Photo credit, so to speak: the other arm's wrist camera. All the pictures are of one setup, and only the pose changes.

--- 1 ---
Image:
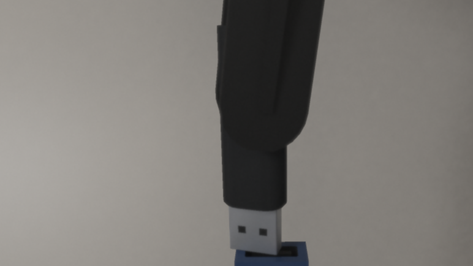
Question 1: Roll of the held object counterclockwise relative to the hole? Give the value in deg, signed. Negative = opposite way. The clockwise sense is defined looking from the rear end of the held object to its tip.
-16
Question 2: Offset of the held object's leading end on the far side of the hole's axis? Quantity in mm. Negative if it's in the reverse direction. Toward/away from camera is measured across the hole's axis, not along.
1.6
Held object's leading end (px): [255, 247]
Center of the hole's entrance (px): [271, 251]
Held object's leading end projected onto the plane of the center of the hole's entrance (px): [255, 248]

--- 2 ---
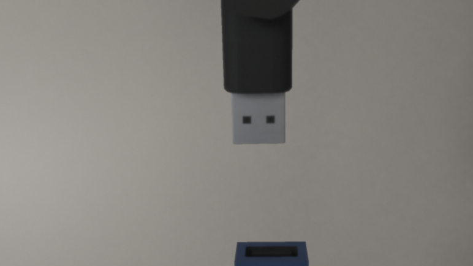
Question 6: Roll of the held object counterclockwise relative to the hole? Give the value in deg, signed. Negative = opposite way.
2
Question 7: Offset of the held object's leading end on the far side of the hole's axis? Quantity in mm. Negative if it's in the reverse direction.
3.1
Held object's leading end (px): [258, 141]
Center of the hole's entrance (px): [271, 251]
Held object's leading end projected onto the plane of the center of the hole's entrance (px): [260, 245]

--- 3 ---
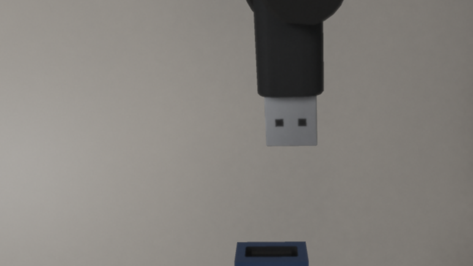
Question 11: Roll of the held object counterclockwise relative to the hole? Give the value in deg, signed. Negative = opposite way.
-6
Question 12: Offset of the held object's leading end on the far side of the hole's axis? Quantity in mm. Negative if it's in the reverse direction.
5.7
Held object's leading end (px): [292, 143]
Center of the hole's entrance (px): [271, 251]
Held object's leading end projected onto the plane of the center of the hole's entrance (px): [291, 240]
